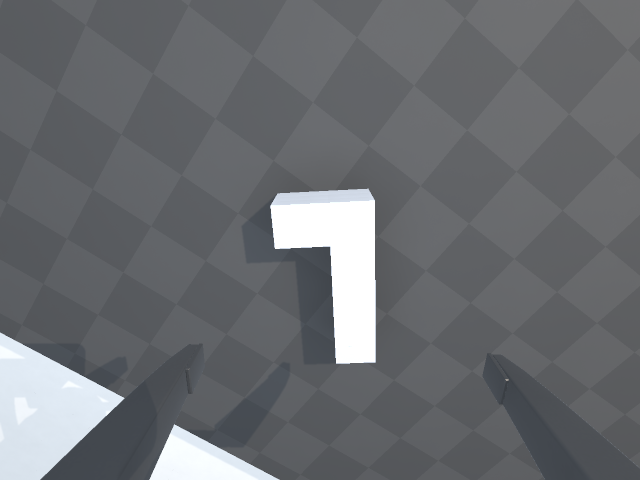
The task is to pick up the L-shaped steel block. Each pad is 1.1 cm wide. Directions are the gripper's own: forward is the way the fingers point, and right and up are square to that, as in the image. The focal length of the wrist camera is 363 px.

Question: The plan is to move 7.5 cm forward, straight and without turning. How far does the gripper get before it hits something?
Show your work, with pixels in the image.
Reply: Path of the gripper's tip: (344, 359) to (337, 274)
Height above the table: 12.6 cm to 5.1 cm
Nothing is in the way.
Answer: All the way

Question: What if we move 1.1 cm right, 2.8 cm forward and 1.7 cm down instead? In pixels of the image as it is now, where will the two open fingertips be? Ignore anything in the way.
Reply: (249, 349) and (475, 356)

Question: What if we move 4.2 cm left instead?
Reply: (94, 350) and (372, 359)
